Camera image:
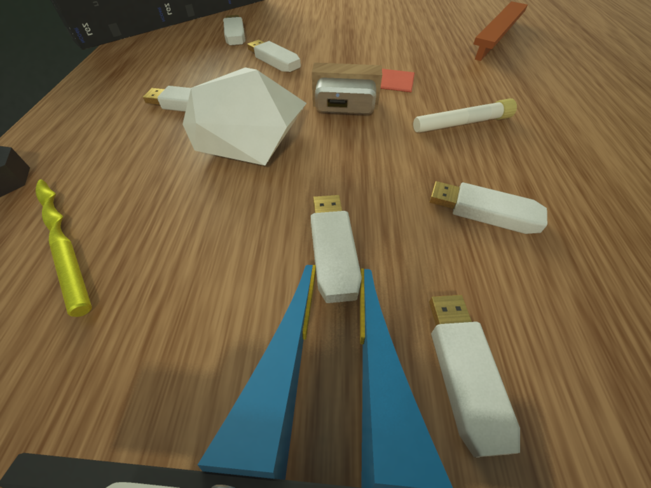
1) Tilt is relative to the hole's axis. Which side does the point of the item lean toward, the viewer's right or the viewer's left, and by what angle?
The viewer's left, 11°
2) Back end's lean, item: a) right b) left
a
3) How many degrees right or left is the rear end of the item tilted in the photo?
11° right.
